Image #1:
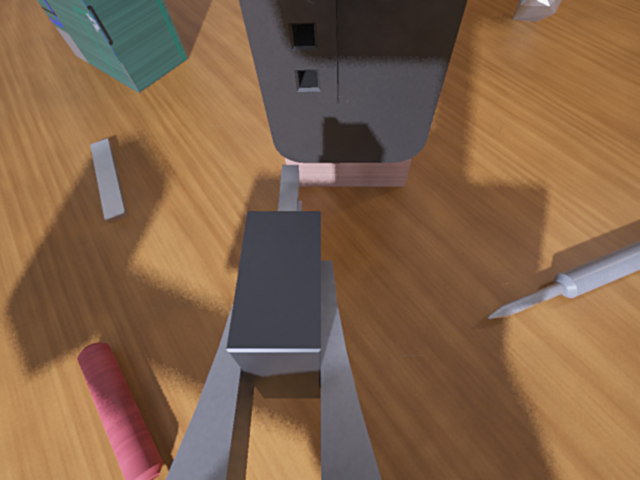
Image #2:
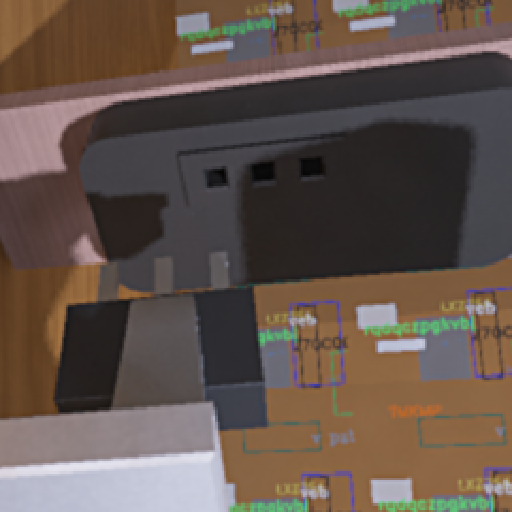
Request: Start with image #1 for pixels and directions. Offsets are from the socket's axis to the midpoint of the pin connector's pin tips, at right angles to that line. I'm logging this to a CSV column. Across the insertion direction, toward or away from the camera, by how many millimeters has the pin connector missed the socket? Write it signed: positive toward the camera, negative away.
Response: -21.2
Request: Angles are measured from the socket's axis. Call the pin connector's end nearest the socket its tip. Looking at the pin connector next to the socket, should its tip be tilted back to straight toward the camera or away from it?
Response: Its tip should be tilted back toward the camera.
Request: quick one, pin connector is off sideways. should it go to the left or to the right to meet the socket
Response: to the left
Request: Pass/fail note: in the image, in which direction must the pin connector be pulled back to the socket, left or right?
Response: Left
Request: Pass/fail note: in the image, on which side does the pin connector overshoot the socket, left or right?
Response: Right
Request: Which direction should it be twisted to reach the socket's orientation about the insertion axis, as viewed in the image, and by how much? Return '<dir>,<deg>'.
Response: counterclockwise,3
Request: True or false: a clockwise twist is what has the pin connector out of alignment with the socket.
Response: True
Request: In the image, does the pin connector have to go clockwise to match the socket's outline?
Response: No.
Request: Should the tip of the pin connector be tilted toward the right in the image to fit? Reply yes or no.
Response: yes
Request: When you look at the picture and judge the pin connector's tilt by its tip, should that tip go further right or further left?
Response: The tip should go further right.
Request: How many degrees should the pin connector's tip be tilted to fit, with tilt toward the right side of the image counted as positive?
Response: 2°
